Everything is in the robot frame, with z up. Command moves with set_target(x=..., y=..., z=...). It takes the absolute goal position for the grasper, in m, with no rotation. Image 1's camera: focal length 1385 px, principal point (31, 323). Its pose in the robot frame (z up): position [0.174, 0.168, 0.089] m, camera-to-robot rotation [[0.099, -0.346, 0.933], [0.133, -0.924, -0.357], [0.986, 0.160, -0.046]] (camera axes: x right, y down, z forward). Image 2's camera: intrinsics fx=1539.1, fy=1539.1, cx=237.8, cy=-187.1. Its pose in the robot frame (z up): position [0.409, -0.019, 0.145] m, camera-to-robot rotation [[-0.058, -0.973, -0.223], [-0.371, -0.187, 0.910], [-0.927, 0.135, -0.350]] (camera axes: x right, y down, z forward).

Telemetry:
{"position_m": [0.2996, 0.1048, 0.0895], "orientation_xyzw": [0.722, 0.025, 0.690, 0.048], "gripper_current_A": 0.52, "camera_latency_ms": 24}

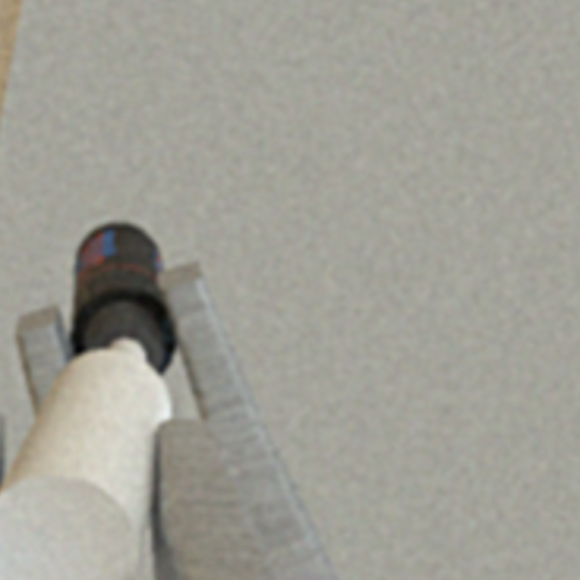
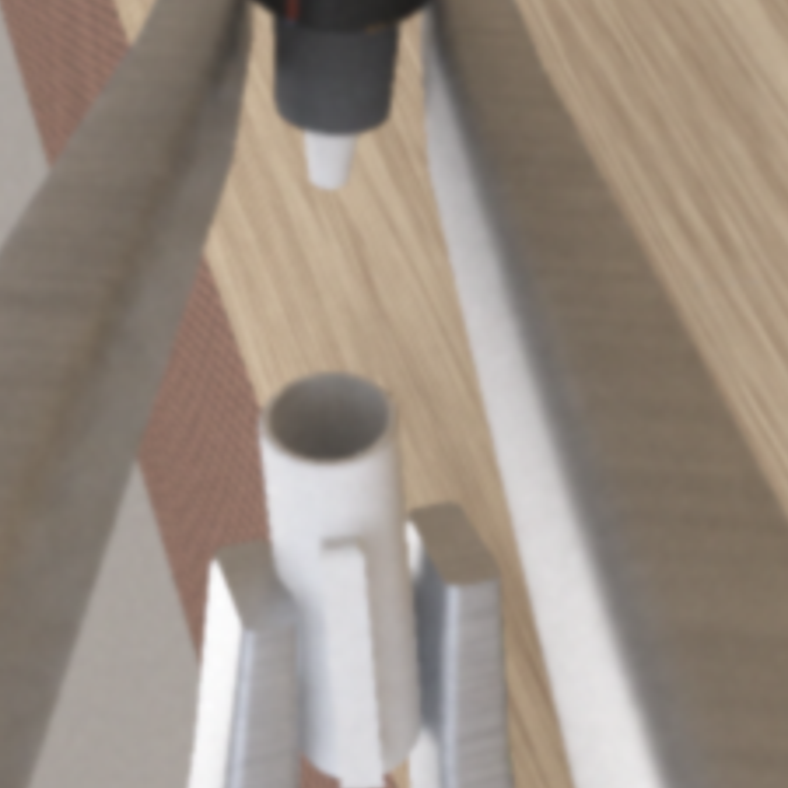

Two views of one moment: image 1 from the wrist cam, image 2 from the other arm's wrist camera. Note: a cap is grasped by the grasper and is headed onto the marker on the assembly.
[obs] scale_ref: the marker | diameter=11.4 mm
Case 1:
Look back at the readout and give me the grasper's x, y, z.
[0.2996, 0.1048, 0.0895]
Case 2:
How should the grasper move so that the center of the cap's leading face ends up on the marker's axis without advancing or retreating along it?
set_target(x=0.2992, y=0.1012, z=0.0925)
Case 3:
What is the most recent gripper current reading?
0.52 A
